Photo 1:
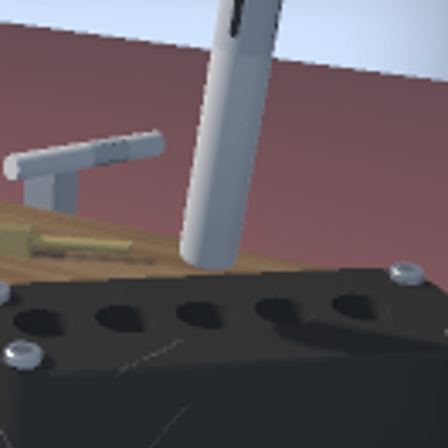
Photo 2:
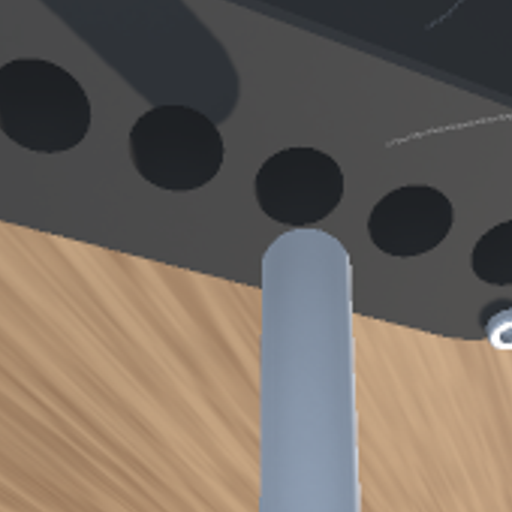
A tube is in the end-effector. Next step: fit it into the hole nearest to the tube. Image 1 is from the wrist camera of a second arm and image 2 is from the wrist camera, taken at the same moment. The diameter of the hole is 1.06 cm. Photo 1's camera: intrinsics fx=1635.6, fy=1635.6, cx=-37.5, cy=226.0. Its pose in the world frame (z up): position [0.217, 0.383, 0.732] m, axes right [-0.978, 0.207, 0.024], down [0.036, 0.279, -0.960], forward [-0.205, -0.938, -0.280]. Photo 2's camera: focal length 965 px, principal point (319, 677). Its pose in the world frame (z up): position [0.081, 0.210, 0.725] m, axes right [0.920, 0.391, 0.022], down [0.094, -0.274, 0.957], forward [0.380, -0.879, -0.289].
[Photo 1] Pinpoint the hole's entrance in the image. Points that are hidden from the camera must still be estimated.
(205, 315)
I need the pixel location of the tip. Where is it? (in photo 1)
(207, 259)
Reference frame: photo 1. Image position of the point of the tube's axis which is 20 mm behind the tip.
(225, 151)
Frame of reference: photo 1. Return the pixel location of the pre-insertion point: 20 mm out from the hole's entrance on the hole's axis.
(218, 211)
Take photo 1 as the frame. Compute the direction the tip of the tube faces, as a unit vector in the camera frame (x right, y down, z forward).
[-0.10, 0.92, 0.37]
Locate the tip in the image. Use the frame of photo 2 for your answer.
(306, 261)
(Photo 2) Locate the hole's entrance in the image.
(299, 187)
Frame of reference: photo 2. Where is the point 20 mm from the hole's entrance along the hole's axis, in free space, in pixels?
(311, 316)
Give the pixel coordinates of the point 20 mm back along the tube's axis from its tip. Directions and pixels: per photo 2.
(308, 400)
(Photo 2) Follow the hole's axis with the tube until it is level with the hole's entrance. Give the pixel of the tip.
(299, 197)
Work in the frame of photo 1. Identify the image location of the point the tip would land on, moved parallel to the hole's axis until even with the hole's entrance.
(200, 312)
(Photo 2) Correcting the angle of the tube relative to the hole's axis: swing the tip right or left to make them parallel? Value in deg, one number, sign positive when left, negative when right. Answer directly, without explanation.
3
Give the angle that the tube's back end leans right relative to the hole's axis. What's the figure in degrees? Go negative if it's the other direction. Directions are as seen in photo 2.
-3
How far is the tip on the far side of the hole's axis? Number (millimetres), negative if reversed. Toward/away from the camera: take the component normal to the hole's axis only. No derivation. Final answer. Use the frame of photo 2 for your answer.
1.3
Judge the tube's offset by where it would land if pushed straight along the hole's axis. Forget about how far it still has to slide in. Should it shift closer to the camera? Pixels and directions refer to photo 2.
Yes
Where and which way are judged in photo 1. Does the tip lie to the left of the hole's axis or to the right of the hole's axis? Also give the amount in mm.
0.9 mm left
